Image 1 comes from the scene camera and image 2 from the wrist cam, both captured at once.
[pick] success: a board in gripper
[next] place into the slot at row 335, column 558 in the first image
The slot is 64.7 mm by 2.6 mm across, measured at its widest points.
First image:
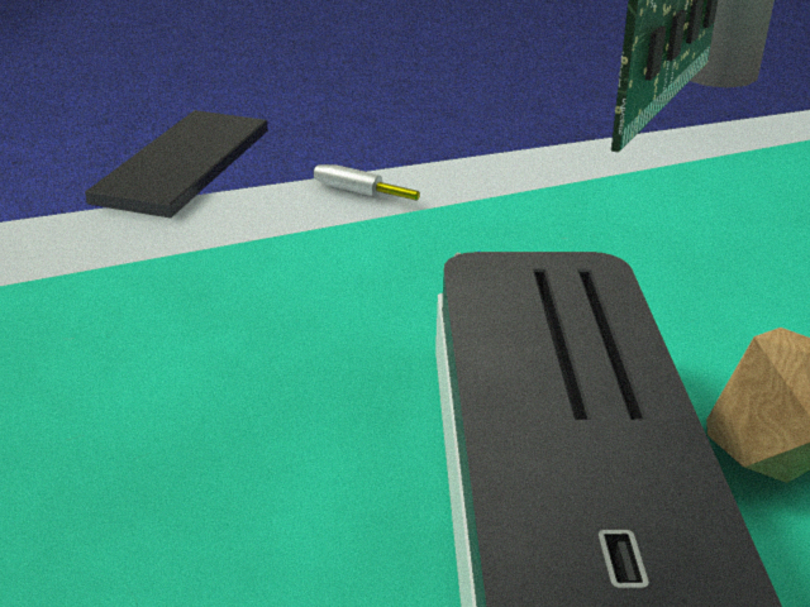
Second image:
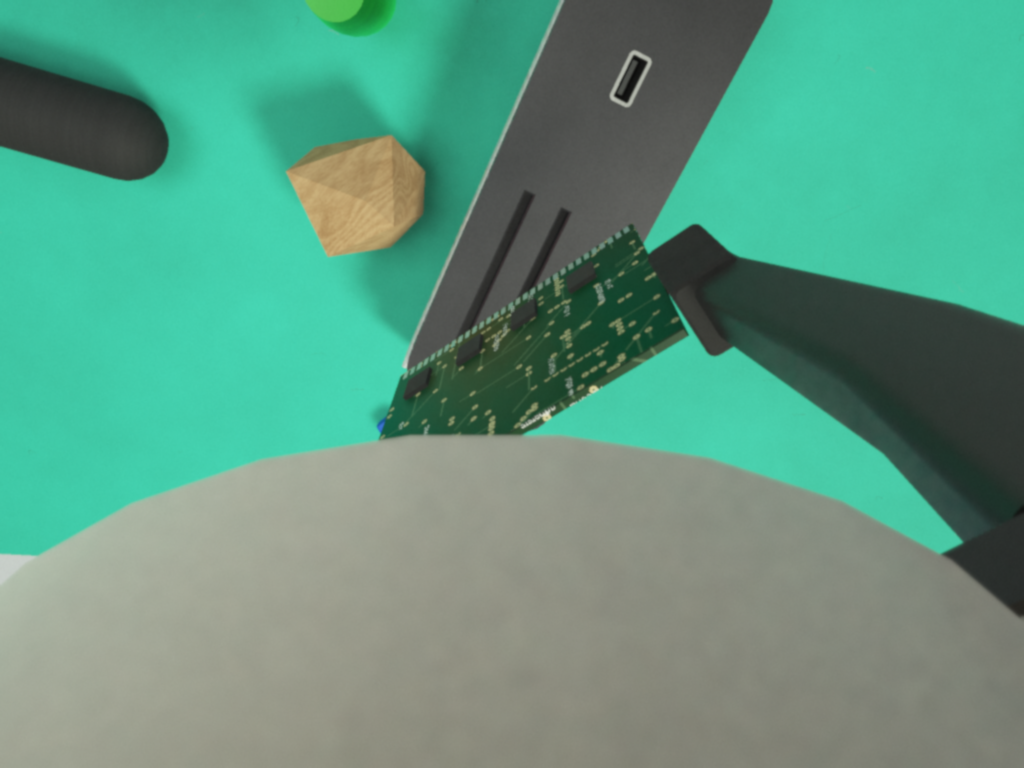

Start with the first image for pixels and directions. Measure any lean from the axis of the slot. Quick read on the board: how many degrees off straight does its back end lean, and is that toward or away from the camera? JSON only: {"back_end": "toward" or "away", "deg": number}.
{"back_end": "away", "deg": 3}
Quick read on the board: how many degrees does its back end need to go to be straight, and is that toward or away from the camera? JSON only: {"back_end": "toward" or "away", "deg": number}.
{"back_end": "toward", "deg": 3}
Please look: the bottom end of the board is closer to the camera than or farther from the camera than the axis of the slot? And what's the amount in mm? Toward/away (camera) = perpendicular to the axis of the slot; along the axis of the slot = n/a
Closer, 15 mm
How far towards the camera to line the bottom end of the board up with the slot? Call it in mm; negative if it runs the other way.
-15
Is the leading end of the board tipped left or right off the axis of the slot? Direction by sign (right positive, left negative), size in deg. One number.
1
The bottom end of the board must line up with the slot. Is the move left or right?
Left
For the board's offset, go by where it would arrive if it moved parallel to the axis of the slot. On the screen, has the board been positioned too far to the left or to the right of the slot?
It has been positioned too far to the right.
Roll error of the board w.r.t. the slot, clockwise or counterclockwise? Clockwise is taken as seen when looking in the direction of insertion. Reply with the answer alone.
Clockwise
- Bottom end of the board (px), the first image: [665, 101]
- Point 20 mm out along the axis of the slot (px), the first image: [566, 265]
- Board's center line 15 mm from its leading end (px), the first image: [676, 24]
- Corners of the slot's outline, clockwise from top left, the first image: [535, 270], [544, 270], [588, 417], [576, 417]
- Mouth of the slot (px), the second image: [520, 303]
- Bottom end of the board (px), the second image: [512, 305]
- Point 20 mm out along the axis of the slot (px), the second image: [521, 324]
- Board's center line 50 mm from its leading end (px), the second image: [507, 413]
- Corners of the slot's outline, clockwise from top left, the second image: [561, 210], [569, 213], [483, 387], [476, 384]
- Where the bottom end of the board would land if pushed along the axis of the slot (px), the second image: [512, 237]
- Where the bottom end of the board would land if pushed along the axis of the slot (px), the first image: [620, 379]
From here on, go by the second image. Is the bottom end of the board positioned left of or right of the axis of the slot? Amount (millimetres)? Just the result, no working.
Left, 2 mm
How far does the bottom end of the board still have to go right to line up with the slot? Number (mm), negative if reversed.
2
